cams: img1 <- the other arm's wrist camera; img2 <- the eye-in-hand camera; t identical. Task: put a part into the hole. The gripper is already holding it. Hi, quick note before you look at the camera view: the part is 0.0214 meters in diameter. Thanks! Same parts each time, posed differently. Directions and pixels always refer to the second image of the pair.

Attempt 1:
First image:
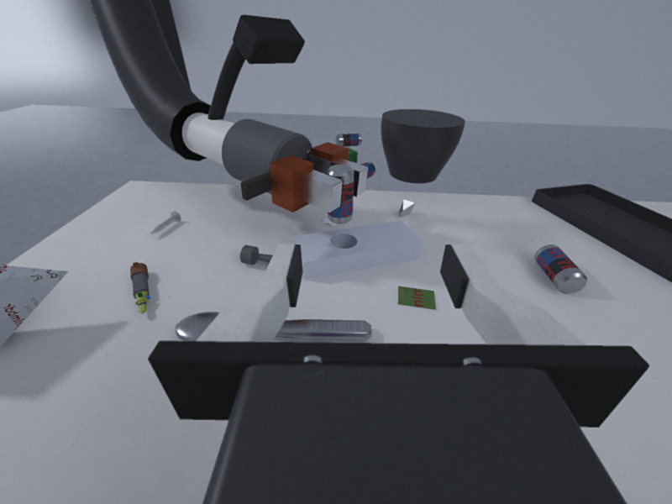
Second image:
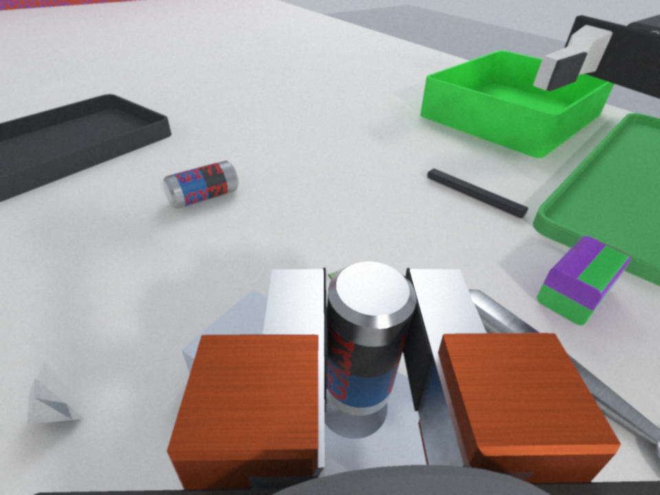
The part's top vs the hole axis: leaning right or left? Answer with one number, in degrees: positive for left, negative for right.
-2
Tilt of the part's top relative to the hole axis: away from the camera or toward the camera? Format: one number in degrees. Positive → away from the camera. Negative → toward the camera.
-1
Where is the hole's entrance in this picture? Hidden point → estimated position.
(353, 404)
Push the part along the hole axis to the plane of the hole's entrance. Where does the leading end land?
(352, 418)
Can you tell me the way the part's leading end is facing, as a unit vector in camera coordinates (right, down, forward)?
[-0.05, 0.76, 0.65]

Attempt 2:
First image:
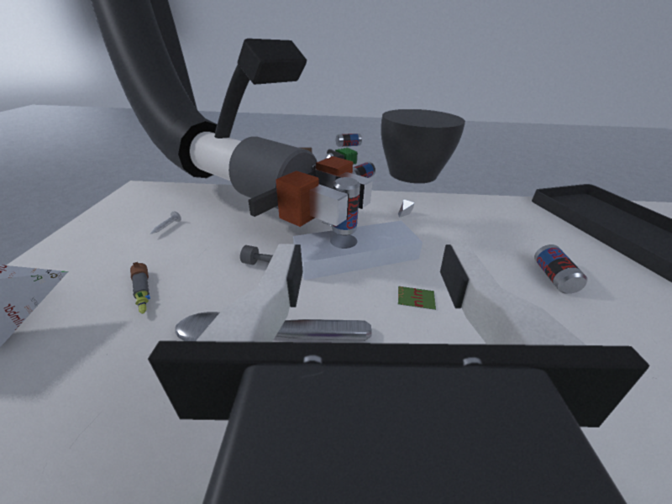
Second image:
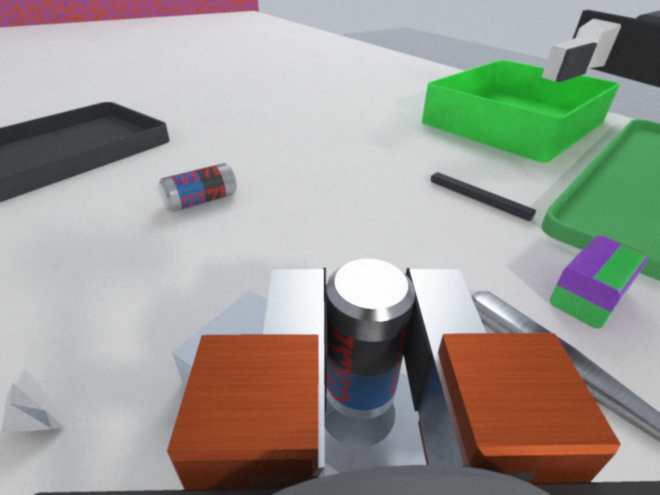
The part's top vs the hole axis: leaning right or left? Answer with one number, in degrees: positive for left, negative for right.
0
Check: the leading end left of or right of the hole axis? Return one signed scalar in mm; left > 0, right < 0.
0.0
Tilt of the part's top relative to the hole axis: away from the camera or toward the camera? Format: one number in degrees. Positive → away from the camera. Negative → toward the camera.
0
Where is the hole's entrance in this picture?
(357, 409)
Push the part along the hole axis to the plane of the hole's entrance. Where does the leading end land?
(357, 409)
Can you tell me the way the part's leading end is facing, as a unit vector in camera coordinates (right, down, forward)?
[-0.02, 0.80, 0.60]

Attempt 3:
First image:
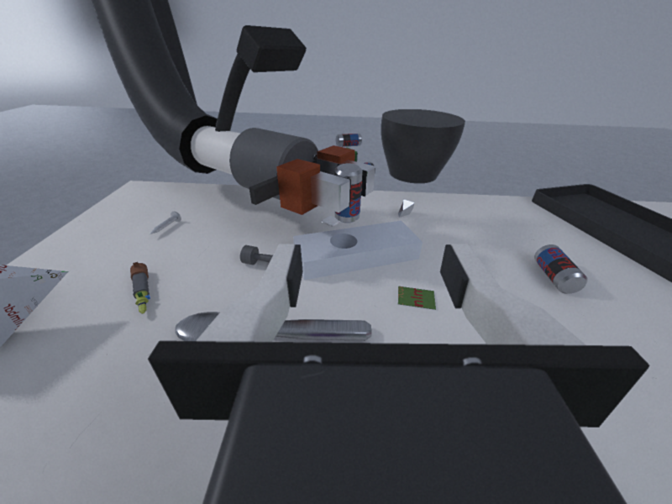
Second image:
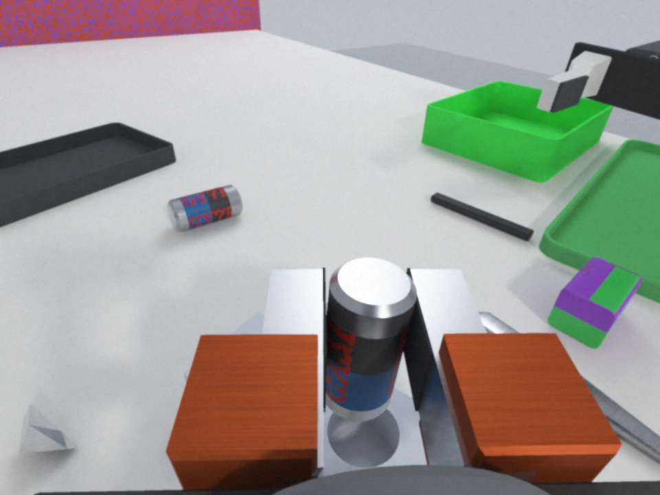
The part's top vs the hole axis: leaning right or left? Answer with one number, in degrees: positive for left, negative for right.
-3
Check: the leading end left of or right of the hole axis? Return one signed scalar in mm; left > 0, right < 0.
3.8
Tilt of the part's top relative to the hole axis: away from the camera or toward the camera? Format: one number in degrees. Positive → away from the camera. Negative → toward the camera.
1
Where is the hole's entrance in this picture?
(363, 430)
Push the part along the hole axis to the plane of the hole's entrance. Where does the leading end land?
(351, 431)
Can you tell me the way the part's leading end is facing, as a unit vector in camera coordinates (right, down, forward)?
[-0.07, 0.82, 0.57]

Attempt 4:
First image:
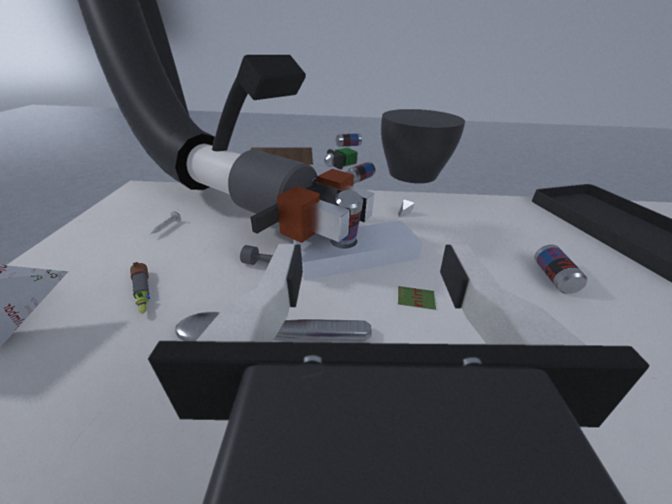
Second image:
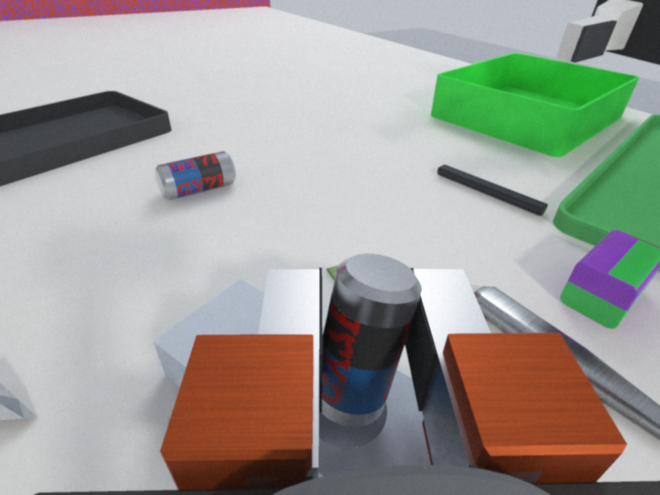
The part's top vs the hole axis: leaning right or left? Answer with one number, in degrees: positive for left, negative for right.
-8
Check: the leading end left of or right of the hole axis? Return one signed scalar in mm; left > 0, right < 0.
0.1
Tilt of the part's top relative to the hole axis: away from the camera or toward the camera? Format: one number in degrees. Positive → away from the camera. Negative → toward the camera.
11
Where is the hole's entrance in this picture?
(346, 407)
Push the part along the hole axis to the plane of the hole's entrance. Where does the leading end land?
(346, 407)
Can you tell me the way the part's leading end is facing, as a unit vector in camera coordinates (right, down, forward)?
[-0.18, 0.88, 0.44]

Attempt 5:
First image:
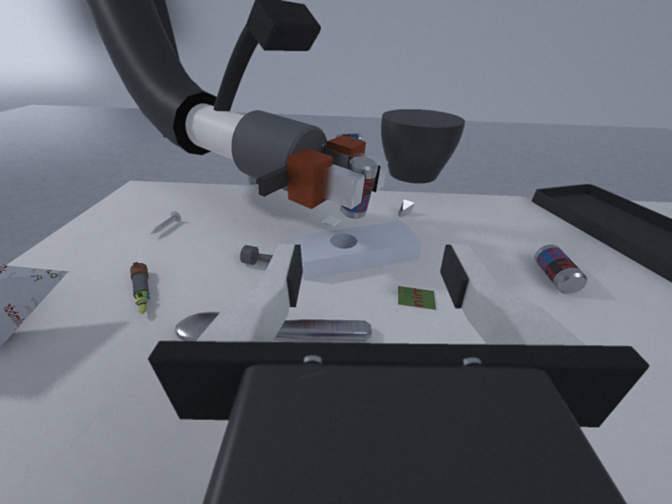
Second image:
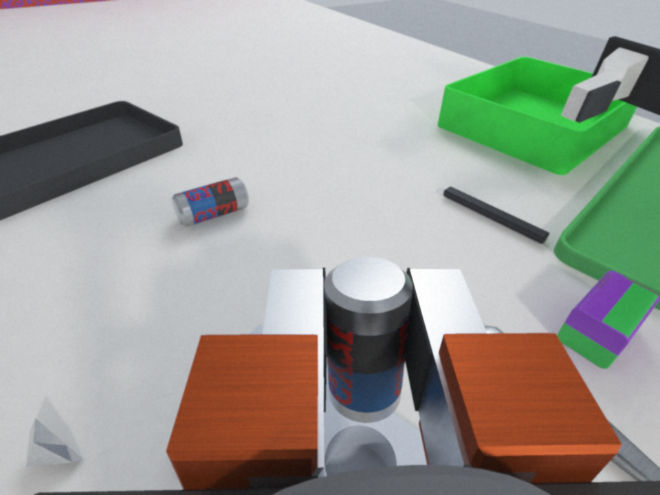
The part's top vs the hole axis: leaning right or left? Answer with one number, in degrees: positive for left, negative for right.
4
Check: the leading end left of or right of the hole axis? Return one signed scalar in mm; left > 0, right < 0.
1.8
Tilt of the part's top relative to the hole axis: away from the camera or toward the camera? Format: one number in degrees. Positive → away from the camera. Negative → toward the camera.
7
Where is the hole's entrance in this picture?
(360, 460)
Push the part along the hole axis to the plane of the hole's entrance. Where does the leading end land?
(358, 439)
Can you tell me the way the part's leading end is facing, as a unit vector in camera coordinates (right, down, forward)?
[0.02, 0.84, 0.54]

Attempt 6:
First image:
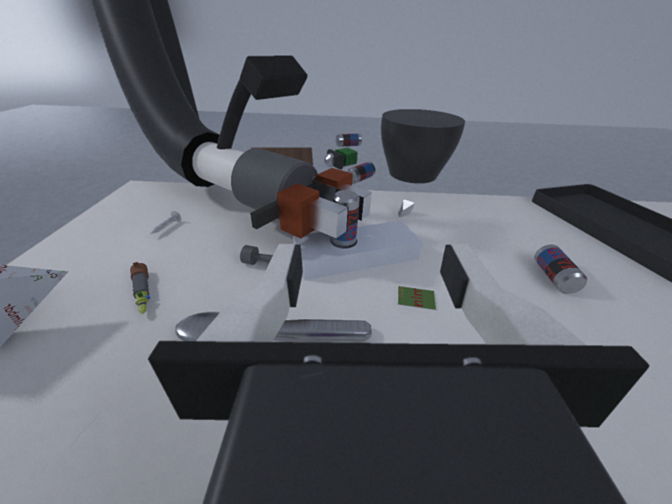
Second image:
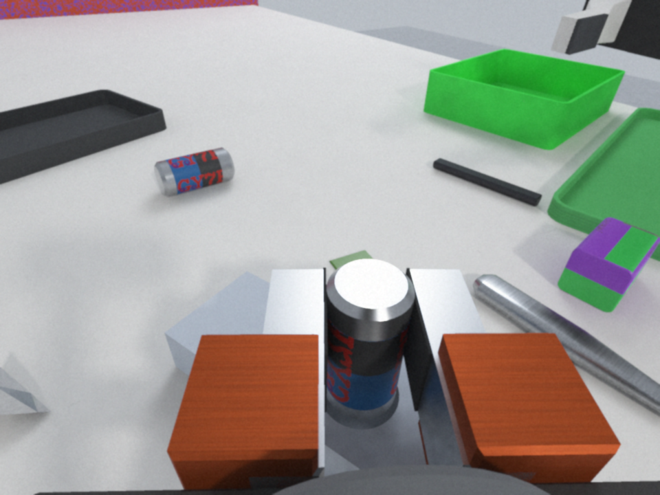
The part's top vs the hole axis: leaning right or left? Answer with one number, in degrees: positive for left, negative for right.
0
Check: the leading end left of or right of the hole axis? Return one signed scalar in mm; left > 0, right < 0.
-0.1
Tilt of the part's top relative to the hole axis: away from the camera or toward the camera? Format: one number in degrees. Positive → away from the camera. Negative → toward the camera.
0
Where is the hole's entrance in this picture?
(359, 391)
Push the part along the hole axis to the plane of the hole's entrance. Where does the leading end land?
(359, 390)
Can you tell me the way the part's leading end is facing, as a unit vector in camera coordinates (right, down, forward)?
[-0.02, 0.80, 0.60]
